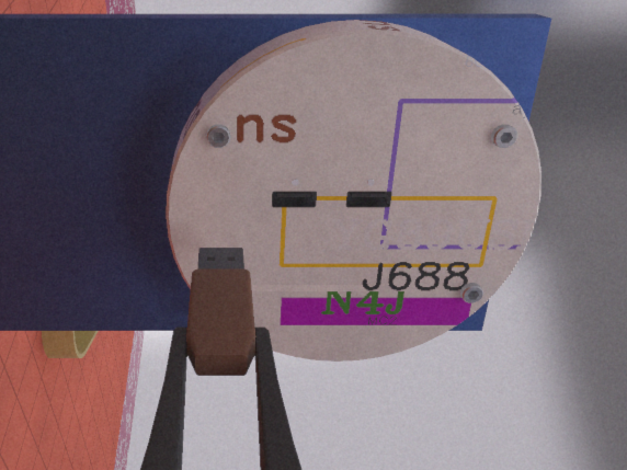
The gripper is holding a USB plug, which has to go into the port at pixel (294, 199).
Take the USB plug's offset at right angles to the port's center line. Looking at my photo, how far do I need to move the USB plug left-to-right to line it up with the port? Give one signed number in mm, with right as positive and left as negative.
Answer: +22.1 mm
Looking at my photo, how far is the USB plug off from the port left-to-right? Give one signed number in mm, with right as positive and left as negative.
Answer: -22.1 mm
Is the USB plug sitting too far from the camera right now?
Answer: Yes
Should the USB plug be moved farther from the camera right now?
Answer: No
